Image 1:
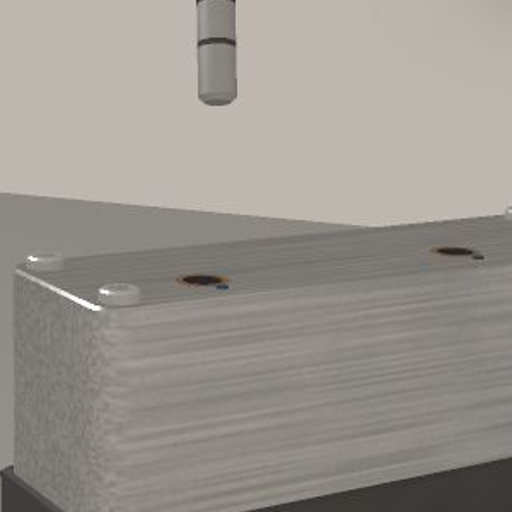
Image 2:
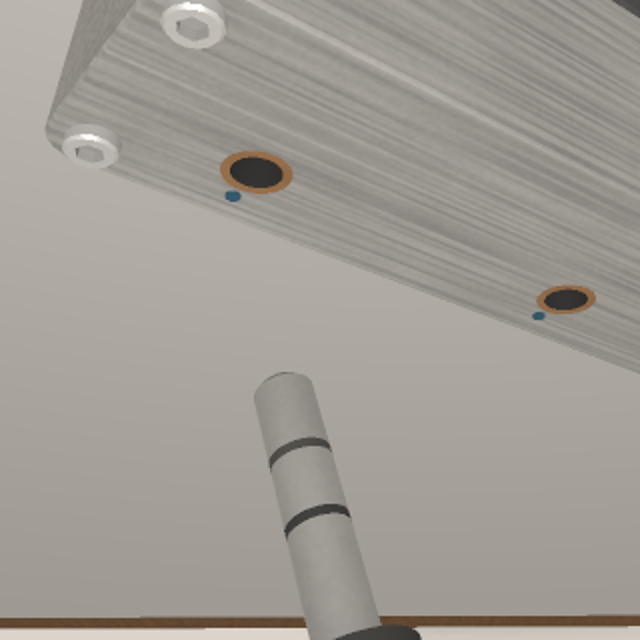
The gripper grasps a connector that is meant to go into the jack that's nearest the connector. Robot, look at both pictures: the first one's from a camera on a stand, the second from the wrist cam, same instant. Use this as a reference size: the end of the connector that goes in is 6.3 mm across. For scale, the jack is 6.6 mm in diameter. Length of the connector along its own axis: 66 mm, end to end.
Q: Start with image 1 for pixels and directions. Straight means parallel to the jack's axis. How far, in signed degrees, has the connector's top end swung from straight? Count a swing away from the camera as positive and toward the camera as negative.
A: +21°
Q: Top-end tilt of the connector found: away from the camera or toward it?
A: The top end is tilted 21° away from the camera.
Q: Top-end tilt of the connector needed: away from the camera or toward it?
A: The top end needs tilting 21° toward the camera.
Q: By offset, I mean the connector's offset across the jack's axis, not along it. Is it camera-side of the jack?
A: No.
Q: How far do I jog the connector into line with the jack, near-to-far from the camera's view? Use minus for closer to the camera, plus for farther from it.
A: -5.4 mm
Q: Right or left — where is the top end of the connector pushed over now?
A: It is pushed over to the left.
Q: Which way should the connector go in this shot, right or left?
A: It should go left.
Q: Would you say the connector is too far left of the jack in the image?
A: No
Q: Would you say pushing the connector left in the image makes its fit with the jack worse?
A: No
